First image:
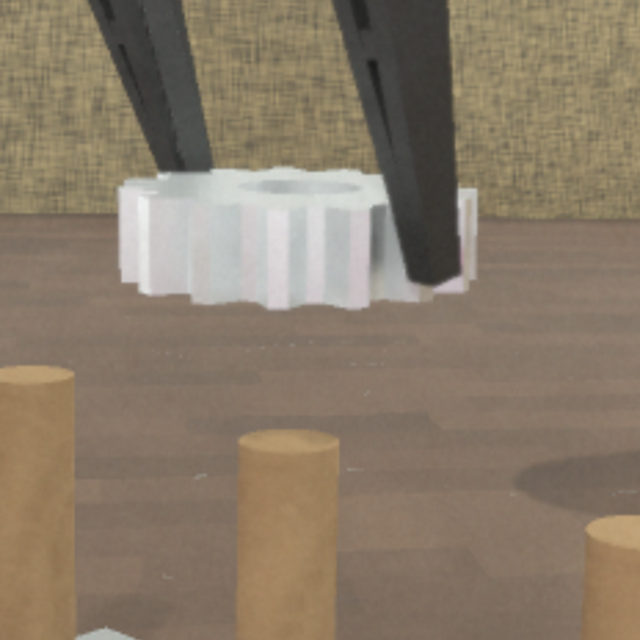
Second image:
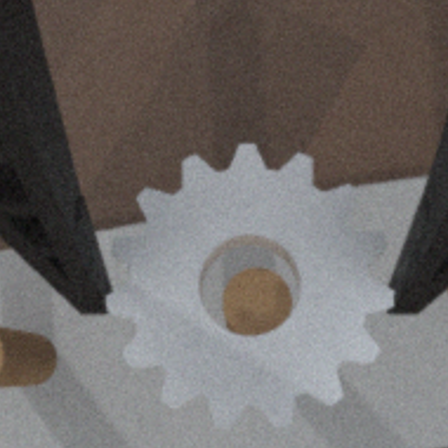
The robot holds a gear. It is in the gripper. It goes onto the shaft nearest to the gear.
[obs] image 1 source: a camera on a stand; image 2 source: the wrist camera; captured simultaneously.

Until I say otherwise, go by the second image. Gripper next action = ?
Shift the gear 2 mm right. Then guide it straight on.
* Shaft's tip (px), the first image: (289, 440)
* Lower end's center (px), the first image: (299, 276)
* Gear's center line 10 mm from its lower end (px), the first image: (299, 198)
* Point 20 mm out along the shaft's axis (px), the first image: (291, 289)
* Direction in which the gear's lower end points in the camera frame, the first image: [-0.03, 0.98, 0.19]
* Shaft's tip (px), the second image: (257, 302)
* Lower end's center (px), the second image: (249, 292)
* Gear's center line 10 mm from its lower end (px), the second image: (249, 286)
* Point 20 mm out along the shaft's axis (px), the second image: (259, 293)
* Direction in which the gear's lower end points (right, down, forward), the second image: [0.01, -0.05, 1.00]
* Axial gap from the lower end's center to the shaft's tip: 22 mm
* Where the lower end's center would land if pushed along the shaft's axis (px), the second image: (248, 301)
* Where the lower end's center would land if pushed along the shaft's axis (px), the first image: (296, 443)
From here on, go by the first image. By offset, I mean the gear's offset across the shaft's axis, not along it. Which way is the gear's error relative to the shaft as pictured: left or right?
Right
